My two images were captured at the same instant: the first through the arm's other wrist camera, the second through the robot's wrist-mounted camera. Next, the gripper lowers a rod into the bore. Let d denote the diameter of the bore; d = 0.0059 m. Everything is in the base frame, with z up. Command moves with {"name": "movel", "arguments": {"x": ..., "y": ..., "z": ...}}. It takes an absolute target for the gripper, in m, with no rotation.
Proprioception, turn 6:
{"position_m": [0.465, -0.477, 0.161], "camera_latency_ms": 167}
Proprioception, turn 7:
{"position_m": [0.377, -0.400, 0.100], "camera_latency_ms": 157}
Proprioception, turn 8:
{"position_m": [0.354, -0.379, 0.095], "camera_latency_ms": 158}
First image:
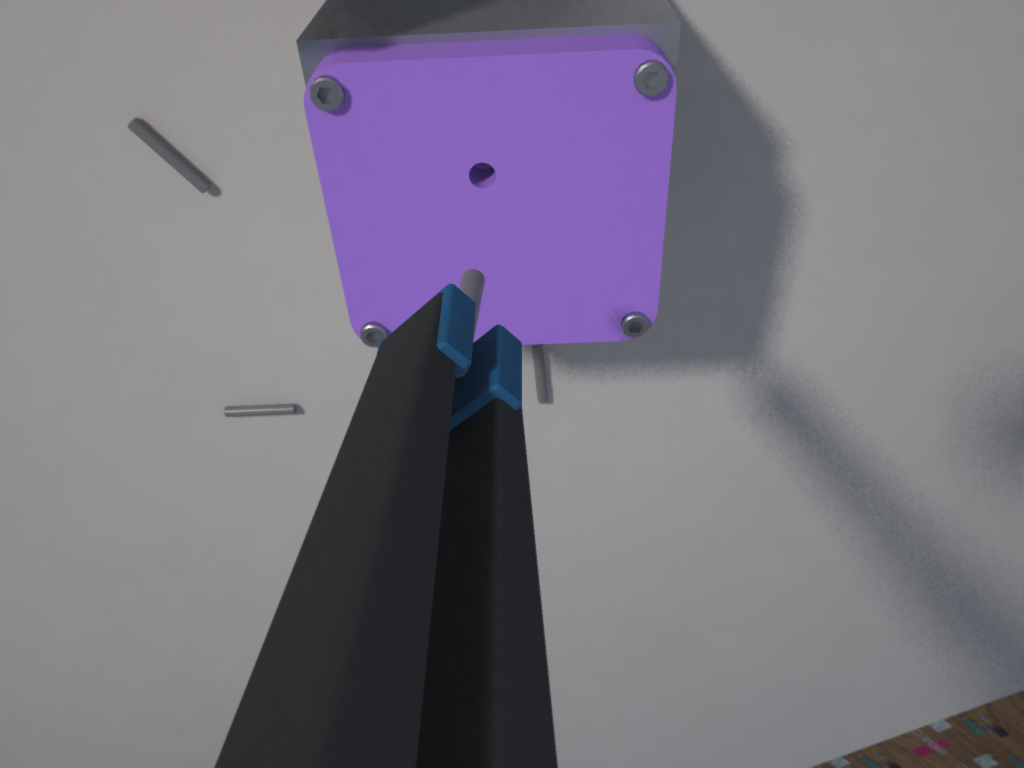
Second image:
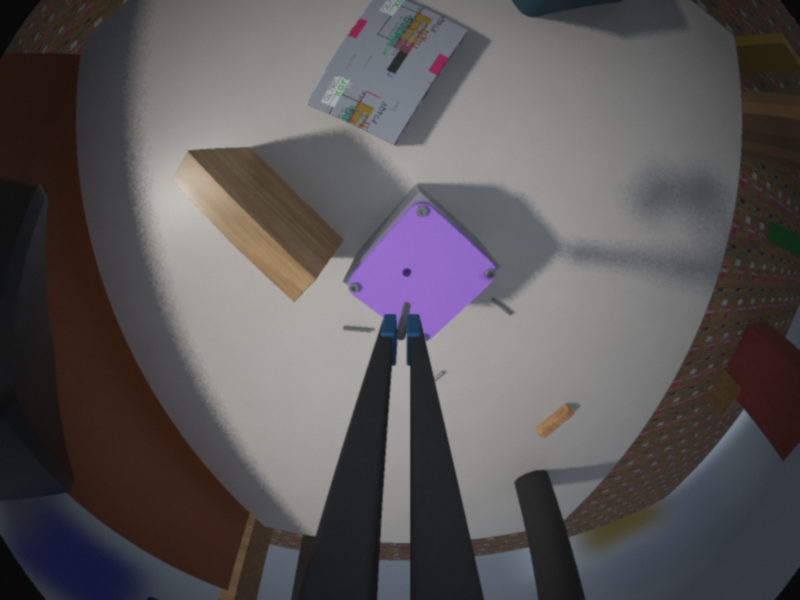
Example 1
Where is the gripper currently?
[0.354, -0.379, 0.095]
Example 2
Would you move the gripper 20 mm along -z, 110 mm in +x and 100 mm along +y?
{"name": "movel", "arguments": {"x": 0.464, "y": -0.279, "z": 0.075}}
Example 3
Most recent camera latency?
158 ms
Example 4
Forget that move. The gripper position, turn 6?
[0.465, -0.477, 0.161]
